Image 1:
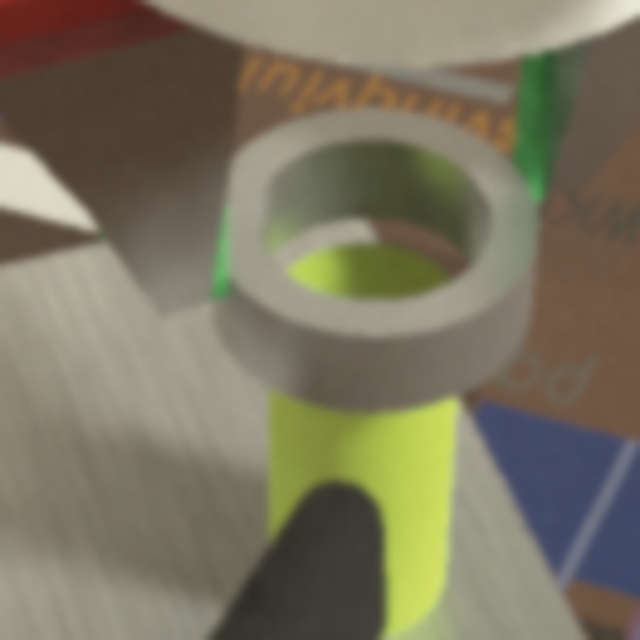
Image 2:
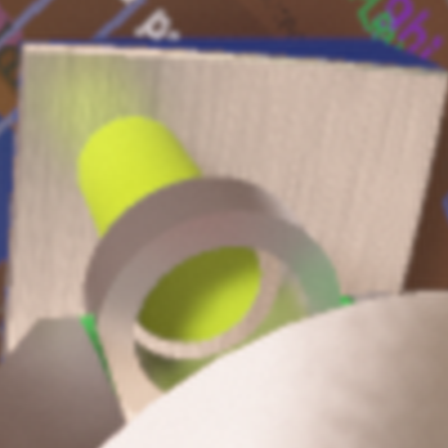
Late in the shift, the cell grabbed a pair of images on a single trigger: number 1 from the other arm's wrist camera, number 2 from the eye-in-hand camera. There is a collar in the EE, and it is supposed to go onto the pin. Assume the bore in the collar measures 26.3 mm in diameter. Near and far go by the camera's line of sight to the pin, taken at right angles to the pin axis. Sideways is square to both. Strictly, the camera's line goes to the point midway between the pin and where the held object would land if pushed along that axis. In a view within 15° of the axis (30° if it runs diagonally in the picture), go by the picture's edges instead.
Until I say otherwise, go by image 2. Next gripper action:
It's lined up and straight, so guide it straight on.
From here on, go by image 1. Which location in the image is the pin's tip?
[366, 309]
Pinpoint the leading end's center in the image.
[371, 297]
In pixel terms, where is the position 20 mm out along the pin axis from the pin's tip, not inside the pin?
[370, 186]
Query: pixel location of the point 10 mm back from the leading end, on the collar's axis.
[374, 236]
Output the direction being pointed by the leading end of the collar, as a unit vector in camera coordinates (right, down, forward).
[-0.16, 0.72, 0.68]
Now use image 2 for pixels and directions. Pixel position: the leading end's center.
[200, 286]
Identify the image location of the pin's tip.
[194, 283]
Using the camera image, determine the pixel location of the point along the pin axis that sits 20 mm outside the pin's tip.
[229, 349]
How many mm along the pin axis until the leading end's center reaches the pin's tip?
3.2 mm
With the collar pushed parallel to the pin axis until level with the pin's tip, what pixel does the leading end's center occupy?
[194, 276]
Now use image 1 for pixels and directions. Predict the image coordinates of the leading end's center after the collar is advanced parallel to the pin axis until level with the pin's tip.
[370, 316]
